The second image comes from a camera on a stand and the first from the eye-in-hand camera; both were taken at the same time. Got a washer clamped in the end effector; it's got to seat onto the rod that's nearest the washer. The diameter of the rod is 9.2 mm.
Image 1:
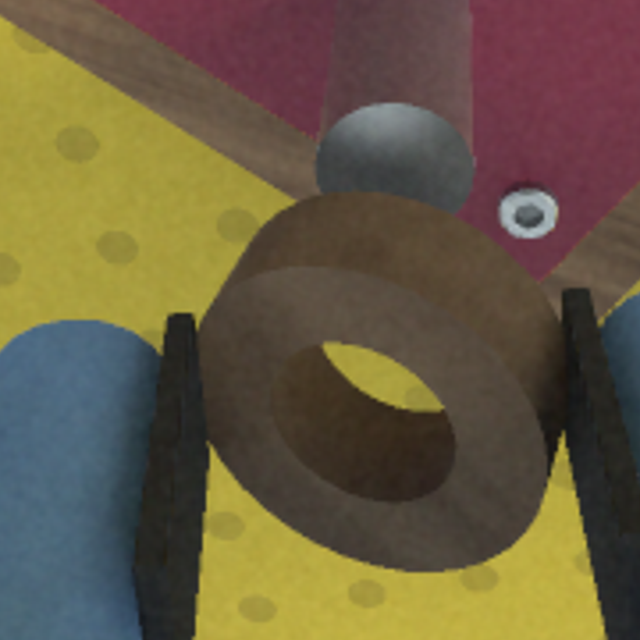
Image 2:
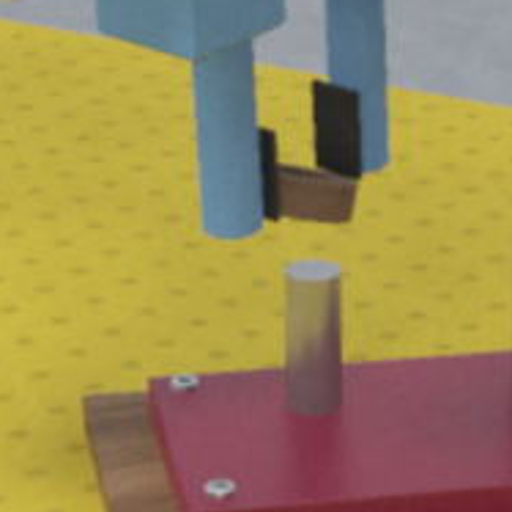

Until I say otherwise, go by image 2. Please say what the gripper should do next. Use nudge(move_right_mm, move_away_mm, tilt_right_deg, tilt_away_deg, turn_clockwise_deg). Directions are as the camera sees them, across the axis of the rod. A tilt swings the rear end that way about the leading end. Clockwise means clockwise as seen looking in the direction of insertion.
nudge(2.9, -2.0, -11, -12, 0)
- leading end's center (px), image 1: (399,337)
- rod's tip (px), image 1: (394,170)
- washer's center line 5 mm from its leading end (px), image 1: (368,407)
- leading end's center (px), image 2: (294,210)
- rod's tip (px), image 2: (312,270)
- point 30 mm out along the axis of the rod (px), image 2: (311,90)
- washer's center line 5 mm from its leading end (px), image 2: (299,180)
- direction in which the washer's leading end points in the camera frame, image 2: [-0.20, 0.97, 0.15]
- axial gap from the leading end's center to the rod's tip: 9.4 mm
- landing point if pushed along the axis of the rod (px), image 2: (294,265)
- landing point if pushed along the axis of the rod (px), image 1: (404,220)
